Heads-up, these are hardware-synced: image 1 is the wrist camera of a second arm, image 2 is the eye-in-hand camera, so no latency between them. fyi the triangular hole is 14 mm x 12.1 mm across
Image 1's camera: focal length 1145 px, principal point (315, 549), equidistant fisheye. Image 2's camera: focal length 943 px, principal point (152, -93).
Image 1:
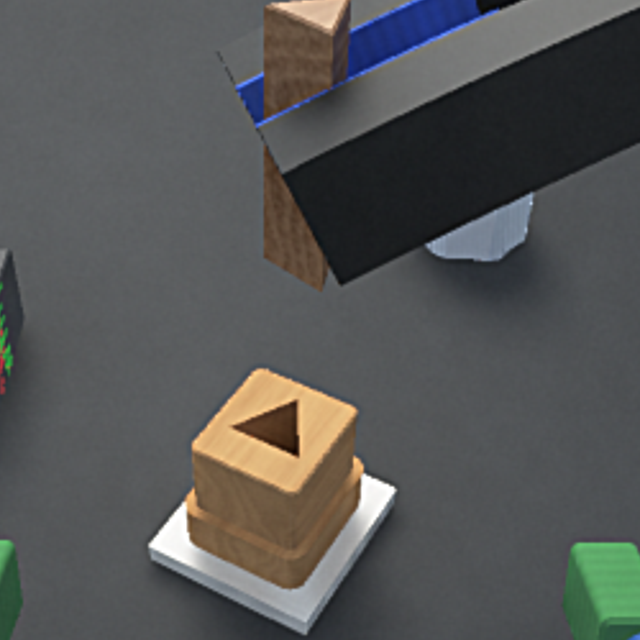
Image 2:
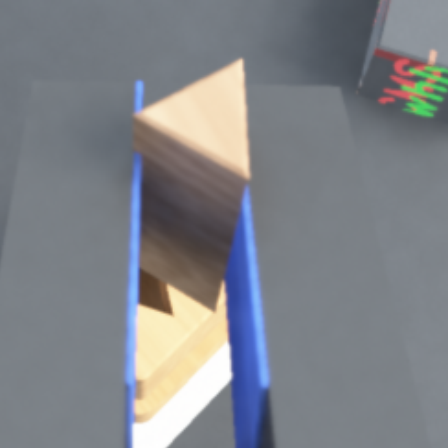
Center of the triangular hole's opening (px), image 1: (275, 427)
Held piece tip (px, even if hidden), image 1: (307, 266)
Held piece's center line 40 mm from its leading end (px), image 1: (315, 46)
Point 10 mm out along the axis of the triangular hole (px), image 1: (275, 387)
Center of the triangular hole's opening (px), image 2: (140, 278)
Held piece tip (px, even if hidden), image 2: (186, 265)
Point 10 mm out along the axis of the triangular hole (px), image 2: (140, 258)
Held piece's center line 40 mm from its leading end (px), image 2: (204, 139)
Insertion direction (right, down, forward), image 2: [-0.02, 0.61, 0.79]
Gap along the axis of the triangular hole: 29.6 mm
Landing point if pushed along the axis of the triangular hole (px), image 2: (178, 323)
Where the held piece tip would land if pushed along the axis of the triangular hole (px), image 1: (303, 394)

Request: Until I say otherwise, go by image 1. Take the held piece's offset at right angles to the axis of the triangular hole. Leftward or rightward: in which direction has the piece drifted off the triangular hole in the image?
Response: Rightward

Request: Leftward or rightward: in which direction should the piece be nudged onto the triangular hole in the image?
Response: Leftward

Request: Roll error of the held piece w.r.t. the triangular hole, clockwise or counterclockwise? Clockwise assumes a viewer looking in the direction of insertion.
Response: Clockwise

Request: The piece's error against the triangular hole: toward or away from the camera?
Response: Away

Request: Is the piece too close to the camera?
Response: No.

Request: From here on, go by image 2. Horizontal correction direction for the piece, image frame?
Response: left

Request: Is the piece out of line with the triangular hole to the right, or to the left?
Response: right
